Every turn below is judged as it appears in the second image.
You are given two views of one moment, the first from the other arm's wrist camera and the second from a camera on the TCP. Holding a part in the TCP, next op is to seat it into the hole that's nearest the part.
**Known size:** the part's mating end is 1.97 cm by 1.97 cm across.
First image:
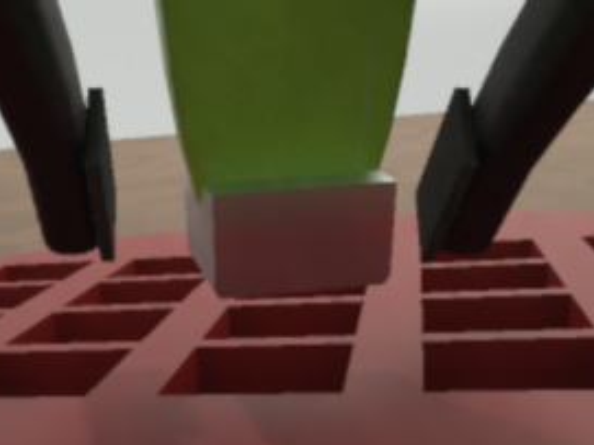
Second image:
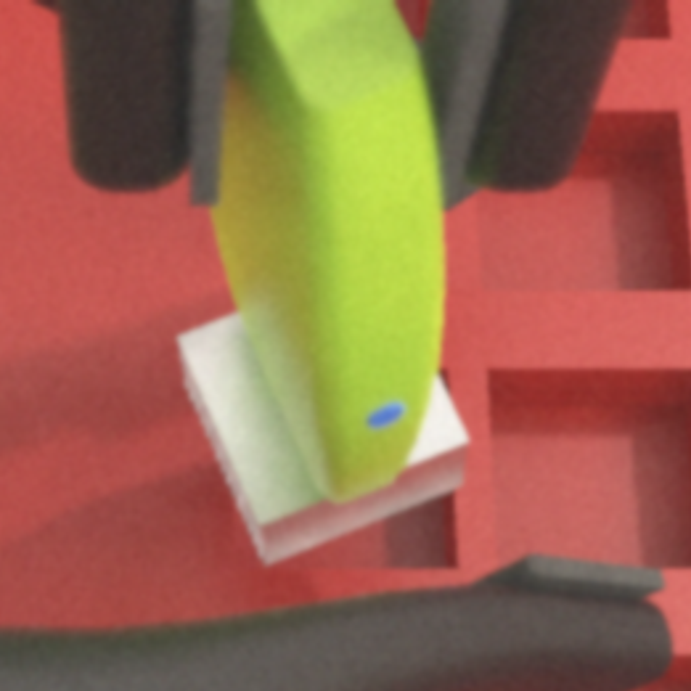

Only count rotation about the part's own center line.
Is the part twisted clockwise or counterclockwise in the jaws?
Counterclockwise
